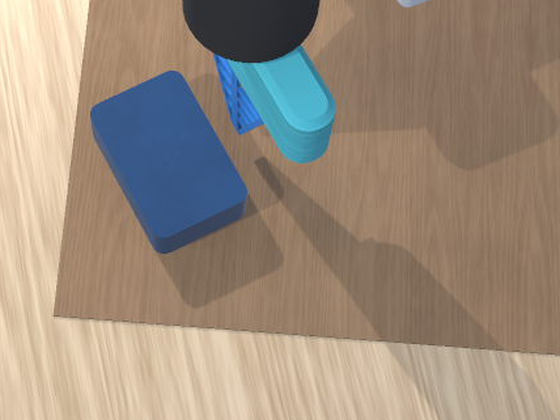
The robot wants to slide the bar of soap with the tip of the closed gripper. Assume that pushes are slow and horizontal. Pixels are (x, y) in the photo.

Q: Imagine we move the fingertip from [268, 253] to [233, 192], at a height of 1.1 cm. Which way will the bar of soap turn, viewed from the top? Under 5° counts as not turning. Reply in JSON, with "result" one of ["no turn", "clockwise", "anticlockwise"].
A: {"result": "anticlockwise"}
